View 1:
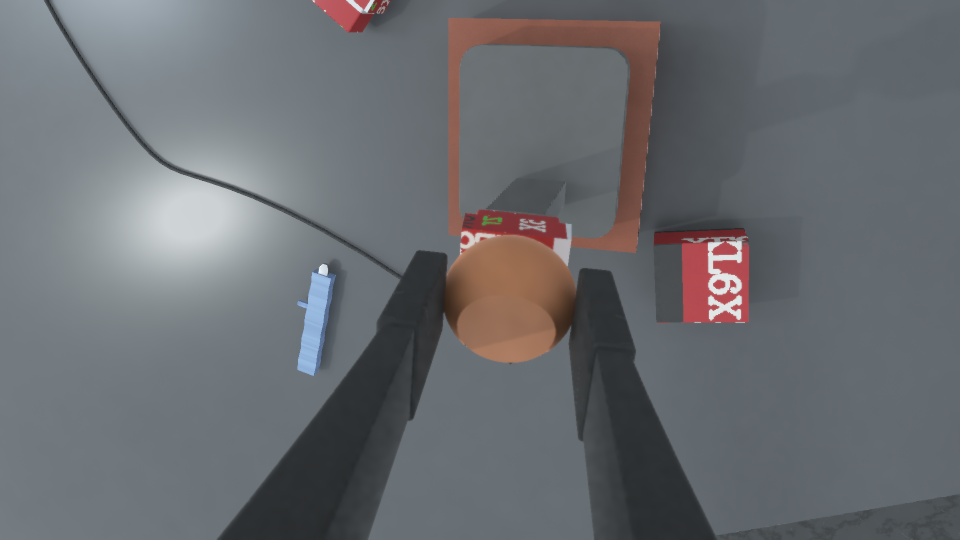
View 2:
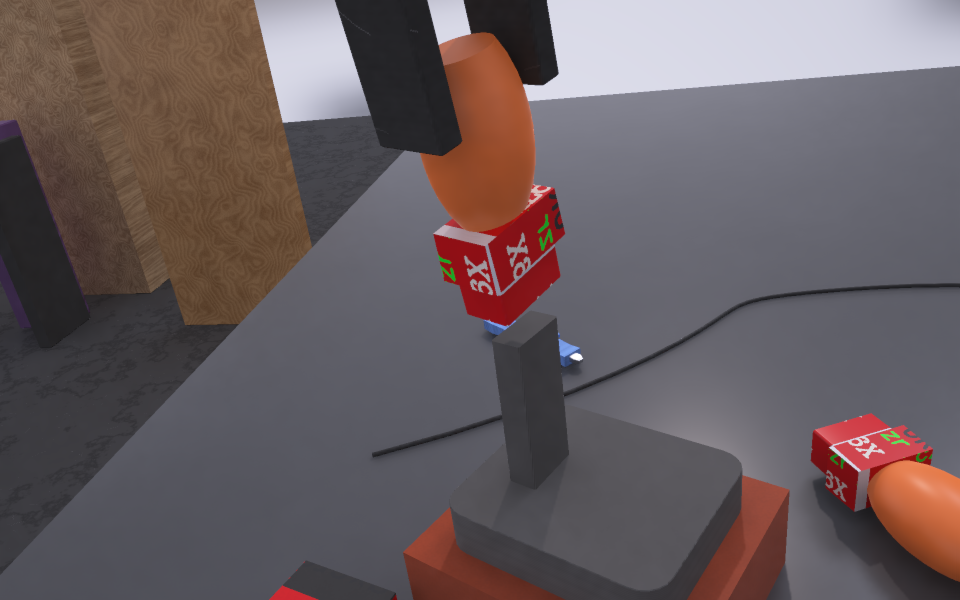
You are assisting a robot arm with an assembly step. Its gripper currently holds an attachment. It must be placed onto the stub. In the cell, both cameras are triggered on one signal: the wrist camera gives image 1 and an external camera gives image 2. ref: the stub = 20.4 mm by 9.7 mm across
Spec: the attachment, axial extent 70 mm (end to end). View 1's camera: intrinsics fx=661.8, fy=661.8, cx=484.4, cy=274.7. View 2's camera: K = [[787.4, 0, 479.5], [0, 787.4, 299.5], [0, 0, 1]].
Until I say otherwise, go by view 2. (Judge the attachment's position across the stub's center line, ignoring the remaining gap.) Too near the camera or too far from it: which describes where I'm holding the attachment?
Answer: Too near the camera.

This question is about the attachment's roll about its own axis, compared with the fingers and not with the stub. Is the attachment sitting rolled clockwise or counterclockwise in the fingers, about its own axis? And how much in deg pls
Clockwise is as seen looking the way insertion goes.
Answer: 0.0°

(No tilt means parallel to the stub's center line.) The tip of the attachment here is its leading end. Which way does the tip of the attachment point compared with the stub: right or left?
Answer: Right

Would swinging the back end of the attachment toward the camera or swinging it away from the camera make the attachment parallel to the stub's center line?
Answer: Away

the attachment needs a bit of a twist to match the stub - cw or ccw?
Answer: ccw
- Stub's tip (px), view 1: (513, 225)
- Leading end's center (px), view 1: (516, 236)
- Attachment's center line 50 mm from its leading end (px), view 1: (509, 294)
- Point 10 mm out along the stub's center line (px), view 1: (507, 234)
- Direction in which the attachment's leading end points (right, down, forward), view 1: [0.08, -0.34, 0.94]
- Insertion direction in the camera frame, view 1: [0.25, -0.34, 0.91]
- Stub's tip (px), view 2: (524, 328)
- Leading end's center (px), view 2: (514, 294)
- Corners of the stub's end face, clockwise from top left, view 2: (490, 340), (530, 310), (557, 316), (518, 347)
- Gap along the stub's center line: 13 mm
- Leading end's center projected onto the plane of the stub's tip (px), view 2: (519, 334)
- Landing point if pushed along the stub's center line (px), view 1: (524, 225)
